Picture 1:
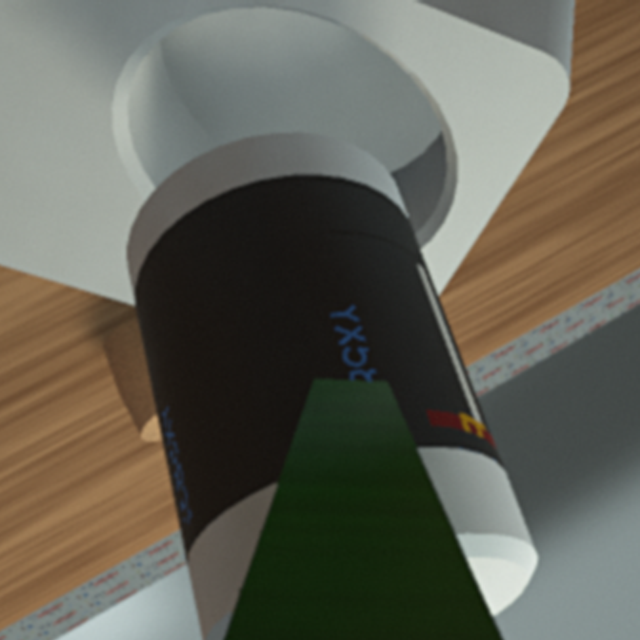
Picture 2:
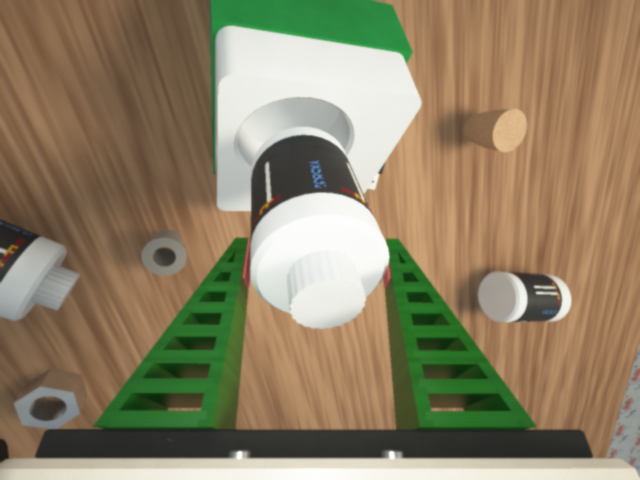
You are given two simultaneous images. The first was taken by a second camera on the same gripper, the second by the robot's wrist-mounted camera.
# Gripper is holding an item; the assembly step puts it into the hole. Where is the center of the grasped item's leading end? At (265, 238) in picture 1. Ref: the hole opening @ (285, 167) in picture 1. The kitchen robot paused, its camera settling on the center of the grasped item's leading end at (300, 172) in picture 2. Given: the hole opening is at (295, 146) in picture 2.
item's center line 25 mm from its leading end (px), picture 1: (302, 365)
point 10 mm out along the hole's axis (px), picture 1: (274, 212)
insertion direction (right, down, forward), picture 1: [0.15, -0.90, 0.41]
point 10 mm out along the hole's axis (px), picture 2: (298, 162)
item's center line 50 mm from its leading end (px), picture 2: (315, 242)
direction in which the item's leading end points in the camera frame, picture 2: [-0.15, -0.64, 0.75]
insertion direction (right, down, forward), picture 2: [-0.17, -0.89, 0.43]
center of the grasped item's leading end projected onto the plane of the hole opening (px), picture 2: (295, 146)
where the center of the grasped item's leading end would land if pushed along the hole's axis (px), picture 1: (282, 167)

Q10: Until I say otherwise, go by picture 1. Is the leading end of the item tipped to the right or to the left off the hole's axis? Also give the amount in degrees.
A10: left, 23°
